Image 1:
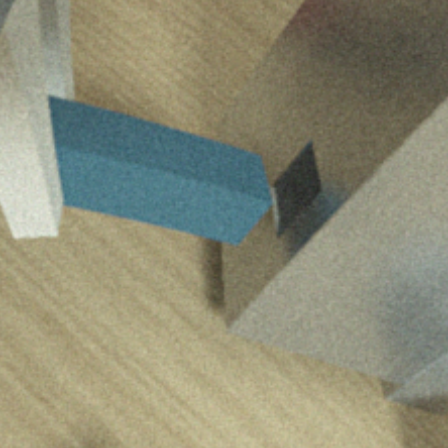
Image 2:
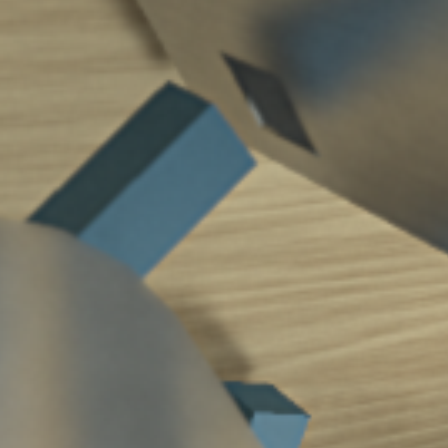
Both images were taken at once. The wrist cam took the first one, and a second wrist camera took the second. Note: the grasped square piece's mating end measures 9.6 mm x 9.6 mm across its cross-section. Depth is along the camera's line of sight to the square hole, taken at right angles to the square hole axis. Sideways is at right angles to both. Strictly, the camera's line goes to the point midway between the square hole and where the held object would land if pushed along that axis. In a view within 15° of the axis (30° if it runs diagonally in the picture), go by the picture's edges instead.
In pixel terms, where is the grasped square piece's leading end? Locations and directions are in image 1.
(249, 200)
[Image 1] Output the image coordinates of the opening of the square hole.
(294, 188)
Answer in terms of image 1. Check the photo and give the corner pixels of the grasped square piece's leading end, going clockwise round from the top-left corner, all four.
(260, 155), (273, 203), (237, 245), (228, 198)
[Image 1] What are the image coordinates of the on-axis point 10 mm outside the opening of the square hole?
(232, 163)
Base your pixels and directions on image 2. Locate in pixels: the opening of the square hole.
(268, 103)
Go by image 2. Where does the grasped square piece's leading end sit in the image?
(212, 121)
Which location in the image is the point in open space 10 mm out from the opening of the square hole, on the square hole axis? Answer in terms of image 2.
(195, 163)
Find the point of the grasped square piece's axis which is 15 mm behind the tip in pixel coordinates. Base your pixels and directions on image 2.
(113, 219)
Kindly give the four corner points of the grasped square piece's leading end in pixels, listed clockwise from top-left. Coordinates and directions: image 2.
(167, 79), (213, 103), (258, 164), (211, 138)
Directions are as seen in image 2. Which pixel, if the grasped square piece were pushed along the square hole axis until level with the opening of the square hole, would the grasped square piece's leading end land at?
(245, 94)
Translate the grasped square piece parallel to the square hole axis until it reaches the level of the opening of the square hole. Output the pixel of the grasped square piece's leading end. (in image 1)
(277, 211)
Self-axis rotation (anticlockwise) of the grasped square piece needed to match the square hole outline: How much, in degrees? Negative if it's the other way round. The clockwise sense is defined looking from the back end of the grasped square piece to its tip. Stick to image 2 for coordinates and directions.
0
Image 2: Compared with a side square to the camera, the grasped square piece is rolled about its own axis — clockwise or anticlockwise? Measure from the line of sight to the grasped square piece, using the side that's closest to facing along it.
clockwise
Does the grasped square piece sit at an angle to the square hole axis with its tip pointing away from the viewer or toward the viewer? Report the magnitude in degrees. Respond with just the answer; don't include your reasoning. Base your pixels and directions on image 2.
toward, 3°
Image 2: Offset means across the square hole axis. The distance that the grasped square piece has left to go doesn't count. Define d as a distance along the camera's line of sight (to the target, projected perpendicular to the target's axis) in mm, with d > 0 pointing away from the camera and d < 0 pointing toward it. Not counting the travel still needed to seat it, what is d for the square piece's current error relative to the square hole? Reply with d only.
4.1
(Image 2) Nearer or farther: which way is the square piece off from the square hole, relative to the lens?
Farther
